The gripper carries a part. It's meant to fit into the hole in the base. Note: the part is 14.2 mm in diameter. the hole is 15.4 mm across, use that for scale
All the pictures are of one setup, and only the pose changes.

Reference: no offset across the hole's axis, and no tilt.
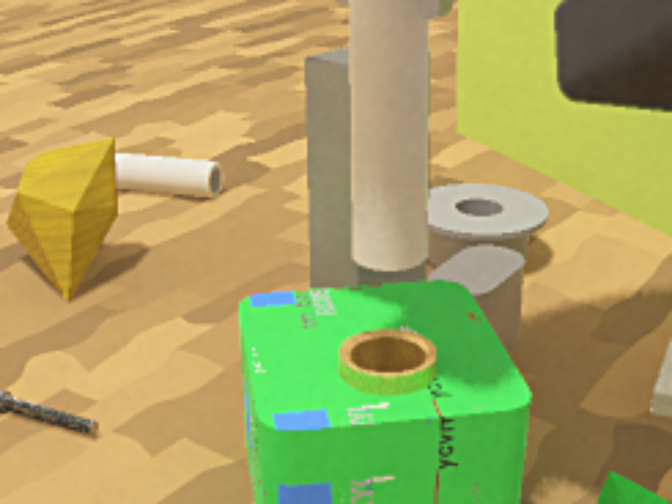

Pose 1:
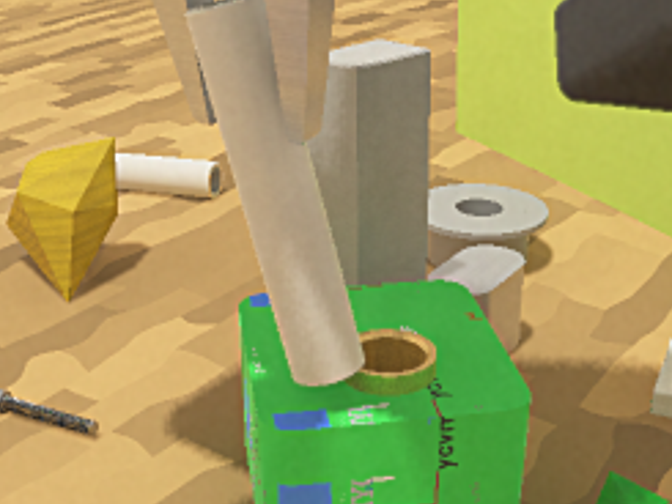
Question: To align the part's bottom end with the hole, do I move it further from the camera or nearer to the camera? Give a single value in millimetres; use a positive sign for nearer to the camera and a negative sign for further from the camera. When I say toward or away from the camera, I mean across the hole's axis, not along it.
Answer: -10.5
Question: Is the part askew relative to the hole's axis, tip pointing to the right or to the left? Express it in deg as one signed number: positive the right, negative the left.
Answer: 13.6
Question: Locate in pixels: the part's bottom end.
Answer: [328, 367]
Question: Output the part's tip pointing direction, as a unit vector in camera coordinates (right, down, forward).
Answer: [0.27, 0.89, 0.37]

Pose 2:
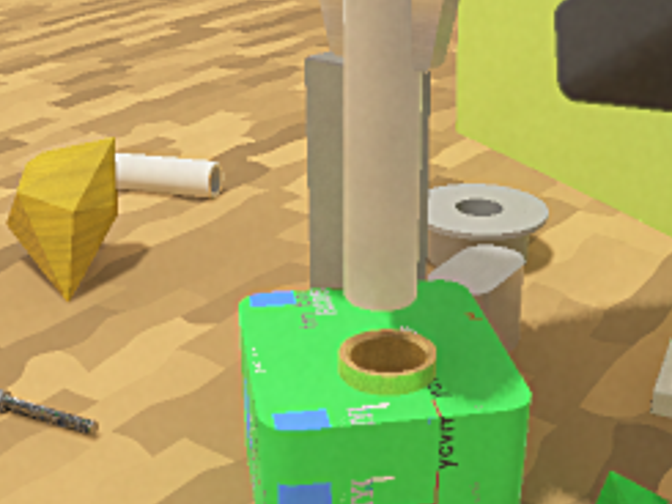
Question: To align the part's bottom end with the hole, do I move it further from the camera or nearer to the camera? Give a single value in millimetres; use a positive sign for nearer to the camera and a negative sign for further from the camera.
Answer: 2.7
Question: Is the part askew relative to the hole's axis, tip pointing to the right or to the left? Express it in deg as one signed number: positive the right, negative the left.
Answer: -0.5
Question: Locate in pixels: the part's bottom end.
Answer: [380, 294]
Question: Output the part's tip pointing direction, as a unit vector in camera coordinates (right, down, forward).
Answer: [0.03, 0.87, 0.49]

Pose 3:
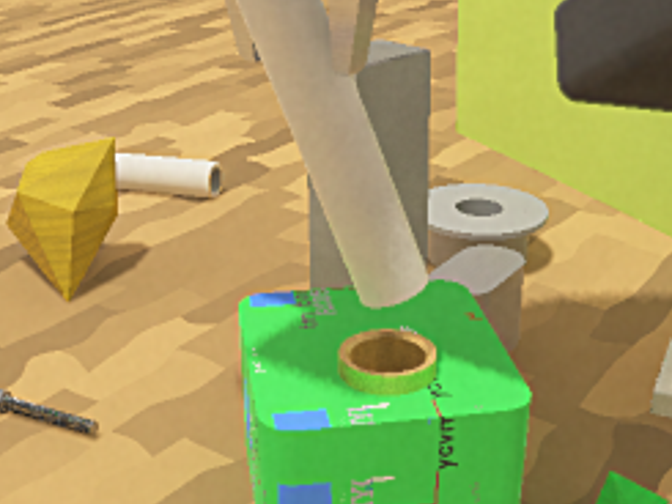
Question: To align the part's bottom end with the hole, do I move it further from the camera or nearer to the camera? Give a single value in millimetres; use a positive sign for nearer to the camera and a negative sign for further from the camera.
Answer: 2.2
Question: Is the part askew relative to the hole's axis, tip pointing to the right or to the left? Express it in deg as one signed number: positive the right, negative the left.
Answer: 19.9
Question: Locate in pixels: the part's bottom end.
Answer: [394, 288]
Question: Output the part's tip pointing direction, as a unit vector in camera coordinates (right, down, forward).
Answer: [0.38, 0.83, 0.41]

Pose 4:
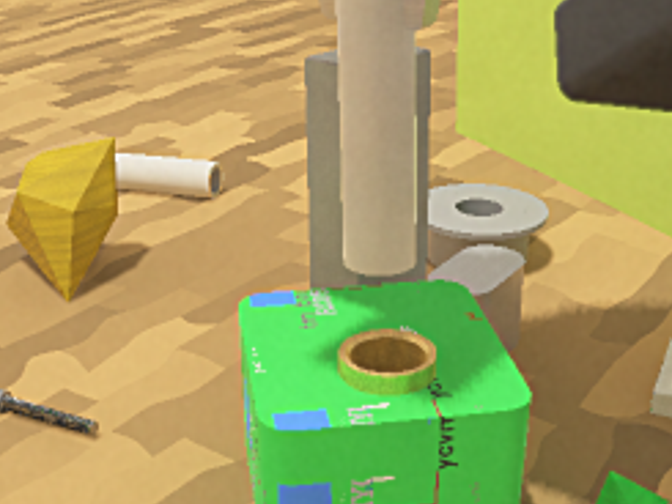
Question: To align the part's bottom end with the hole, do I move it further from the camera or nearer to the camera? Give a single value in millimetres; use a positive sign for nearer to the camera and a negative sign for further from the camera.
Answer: 3.8
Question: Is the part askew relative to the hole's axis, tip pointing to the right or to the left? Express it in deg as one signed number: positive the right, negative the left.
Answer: 0.7
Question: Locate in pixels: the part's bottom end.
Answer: [379, 260]
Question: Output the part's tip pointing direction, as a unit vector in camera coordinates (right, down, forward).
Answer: [0.05, 0.89, 0.45]

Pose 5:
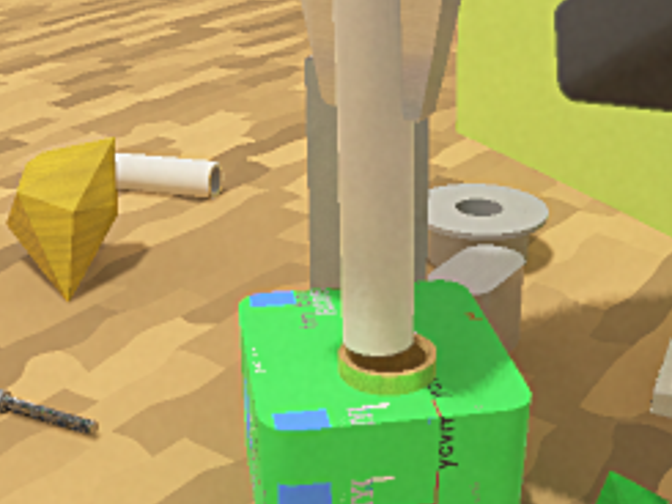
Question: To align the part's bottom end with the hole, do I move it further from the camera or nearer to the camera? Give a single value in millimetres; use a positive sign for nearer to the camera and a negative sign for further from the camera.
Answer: 1.9
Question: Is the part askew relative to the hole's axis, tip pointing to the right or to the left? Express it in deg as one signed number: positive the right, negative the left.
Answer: 0.7
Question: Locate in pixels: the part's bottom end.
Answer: [377, 338]
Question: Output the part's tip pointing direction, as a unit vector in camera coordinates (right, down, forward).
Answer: [0.05, 0.89, 0.45]

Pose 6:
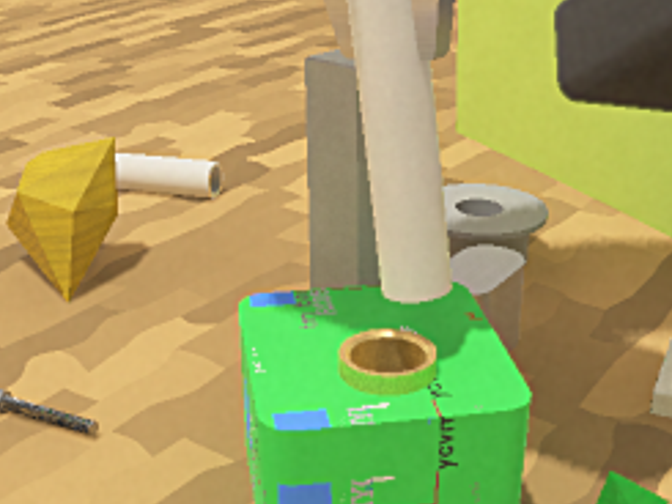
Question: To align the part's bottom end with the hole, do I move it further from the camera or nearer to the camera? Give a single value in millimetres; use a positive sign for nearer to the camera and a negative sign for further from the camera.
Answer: 7.9
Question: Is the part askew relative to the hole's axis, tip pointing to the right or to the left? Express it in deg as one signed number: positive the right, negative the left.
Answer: 6.4
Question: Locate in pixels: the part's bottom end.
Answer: [417, 288]
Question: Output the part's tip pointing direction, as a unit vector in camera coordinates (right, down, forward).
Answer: [0.14, 0.91, 0.39]

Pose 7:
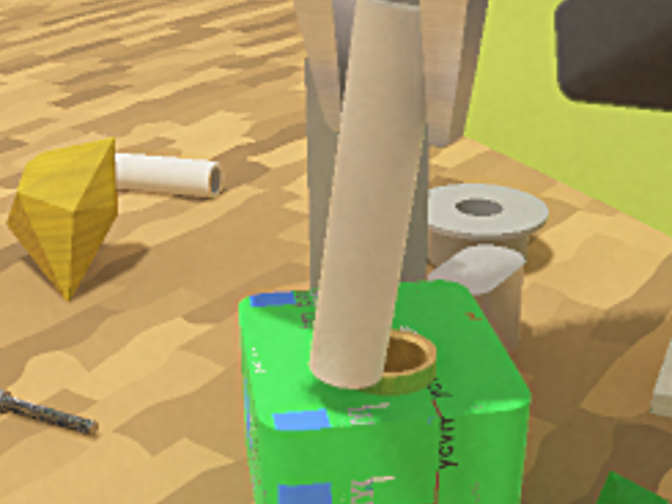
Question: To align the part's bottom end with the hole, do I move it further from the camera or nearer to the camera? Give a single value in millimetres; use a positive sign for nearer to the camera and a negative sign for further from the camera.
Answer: -11.4
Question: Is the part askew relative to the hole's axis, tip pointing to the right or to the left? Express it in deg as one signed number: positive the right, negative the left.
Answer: -7.8
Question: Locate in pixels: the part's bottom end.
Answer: [346, 367]
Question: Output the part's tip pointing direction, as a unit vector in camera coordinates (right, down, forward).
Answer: [-0.09, 0.85, 0.52]
